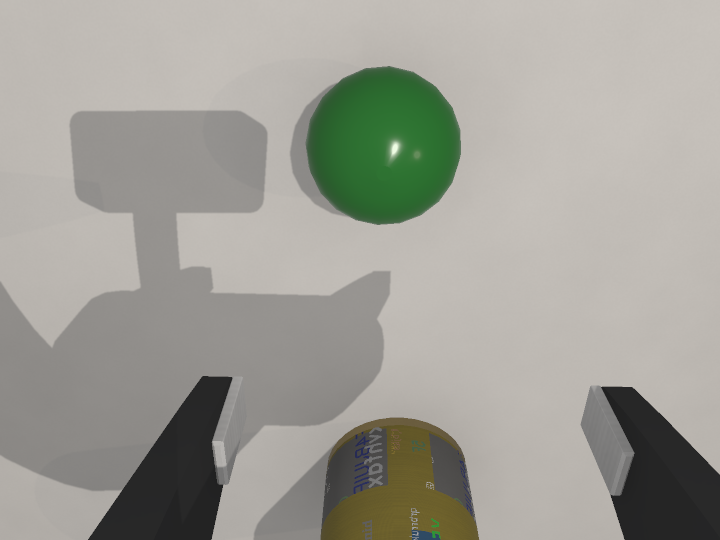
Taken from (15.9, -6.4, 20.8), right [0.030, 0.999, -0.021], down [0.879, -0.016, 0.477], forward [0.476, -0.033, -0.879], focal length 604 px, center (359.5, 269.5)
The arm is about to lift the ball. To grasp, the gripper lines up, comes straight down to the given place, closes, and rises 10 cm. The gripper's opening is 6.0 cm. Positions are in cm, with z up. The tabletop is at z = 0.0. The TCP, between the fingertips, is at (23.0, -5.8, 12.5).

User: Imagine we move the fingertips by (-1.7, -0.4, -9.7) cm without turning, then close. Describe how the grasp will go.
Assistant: It's held firmly, and lifts cleanly.

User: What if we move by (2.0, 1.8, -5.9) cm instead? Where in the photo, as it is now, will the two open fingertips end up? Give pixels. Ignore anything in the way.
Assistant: (357, 311) and (573, 316)

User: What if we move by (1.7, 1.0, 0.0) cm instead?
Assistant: (310, 463) and (626, 472)
